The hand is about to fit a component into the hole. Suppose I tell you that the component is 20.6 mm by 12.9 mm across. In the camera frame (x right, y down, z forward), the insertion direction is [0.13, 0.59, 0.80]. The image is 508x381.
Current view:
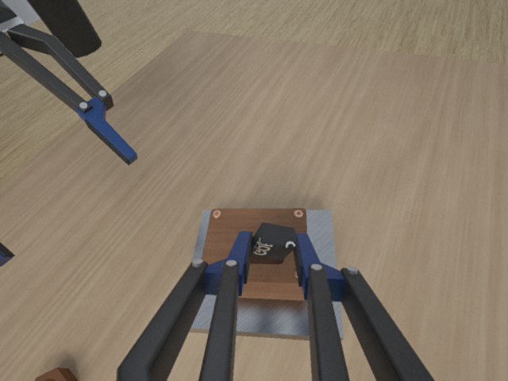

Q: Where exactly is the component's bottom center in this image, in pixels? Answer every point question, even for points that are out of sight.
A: (267, 248)

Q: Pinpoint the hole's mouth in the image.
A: (265, 252)

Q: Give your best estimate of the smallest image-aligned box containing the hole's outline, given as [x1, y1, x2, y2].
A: [246, 240, 284, 264]

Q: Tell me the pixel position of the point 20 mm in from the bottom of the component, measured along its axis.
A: (278, 234)

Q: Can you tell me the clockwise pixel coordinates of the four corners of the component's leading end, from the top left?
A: (253, 237), (282, 242), (282, 259), (252, 254)

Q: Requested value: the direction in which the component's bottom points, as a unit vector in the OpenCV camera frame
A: [-0.26, 0.54, 0.80]

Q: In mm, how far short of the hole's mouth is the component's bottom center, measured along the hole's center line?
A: 11.9 mm

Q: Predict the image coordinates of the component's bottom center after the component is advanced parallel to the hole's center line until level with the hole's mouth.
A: (269, 256)

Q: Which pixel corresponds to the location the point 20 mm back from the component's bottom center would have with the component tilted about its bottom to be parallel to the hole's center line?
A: (264, 233)

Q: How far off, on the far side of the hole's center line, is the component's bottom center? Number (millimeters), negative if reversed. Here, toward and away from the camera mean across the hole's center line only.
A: -3.3

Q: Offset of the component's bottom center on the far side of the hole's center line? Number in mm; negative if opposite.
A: -3.3

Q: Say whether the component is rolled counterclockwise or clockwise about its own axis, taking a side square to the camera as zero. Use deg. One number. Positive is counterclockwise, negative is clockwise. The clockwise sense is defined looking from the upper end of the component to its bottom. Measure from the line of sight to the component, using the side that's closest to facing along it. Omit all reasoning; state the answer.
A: 34

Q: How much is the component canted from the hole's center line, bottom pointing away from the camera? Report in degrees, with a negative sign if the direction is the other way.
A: 6

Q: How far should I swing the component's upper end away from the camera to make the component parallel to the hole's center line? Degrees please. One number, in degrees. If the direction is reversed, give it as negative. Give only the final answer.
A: 6

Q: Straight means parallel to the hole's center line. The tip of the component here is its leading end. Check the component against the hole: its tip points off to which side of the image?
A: Left
